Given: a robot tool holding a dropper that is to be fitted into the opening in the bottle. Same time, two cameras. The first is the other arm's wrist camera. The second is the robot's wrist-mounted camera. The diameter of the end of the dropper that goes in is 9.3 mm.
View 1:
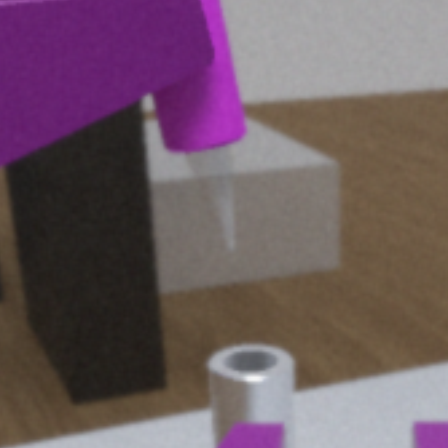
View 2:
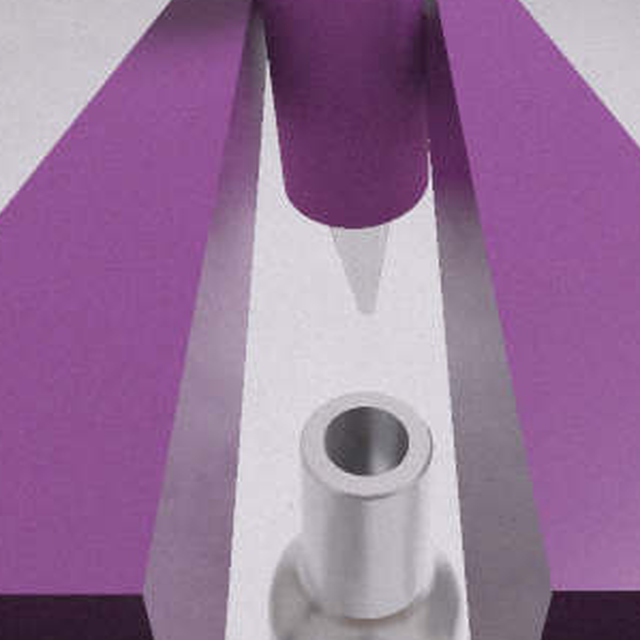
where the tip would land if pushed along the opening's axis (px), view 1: (235, 361)
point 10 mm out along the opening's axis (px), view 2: (366, 381)

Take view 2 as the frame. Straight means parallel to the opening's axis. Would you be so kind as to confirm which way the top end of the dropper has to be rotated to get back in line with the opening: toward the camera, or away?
Away

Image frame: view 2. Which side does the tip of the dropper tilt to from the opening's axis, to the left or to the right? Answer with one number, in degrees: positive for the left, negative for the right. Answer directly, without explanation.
-3.1
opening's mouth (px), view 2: (366, 440)
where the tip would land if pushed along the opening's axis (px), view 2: (365, 459)
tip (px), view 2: (366, 309)
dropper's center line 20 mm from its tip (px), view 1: (207, 148)
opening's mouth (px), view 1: (250, 360)
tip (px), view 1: (230, 249)
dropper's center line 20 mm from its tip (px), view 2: (357, 186)
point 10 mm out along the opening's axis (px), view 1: (249, 316)

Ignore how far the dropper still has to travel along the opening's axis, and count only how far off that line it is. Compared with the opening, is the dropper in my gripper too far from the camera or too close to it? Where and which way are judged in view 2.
It's too close to the camera.

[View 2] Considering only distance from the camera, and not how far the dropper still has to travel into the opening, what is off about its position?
It is too close to the camera

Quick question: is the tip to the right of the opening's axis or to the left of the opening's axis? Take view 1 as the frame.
left

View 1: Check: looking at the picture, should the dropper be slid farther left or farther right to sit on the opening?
Farther right

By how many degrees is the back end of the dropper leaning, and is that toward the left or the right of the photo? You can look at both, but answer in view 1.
9.6°, toward the left.

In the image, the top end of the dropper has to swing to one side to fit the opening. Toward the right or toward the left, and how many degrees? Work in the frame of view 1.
Toward the right, 9.6°
